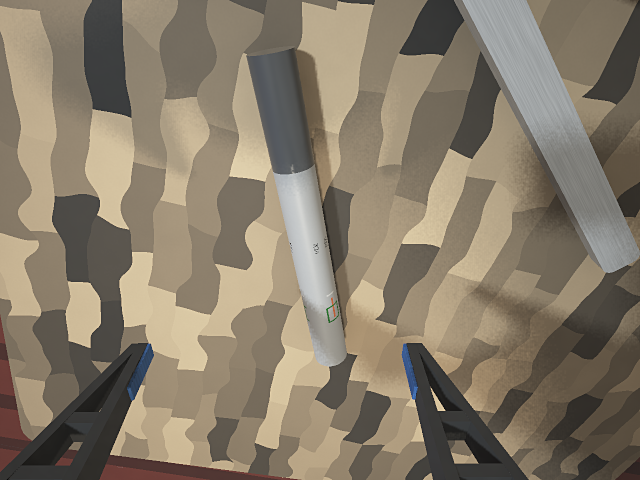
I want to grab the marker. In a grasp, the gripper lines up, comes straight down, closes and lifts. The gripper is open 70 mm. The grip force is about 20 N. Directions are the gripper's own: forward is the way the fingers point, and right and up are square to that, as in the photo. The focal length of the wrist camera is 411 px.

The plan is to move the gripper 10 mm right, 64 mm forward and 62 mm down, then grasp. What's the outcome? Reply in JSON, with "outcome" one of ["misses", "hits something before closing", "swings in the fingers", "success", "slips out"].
{"outcome": "success"}

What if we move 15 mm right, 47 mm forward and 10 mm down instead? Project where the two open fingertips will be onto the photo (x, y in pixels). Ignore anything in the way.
(238, 278) and (415, 279)

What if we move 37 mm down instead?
(175, 430) and (389, 430)

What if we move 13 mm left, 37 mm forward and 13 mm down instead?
(157, 301) and (346, 301)

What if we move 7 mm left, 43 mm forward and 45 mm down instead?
(191, 351) and (356, 351)

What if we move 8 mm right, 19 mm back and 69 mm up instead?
(77, 113) and (527, 116)

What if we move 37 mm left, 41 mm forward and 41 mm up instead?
(52, 158) and (277, 159)
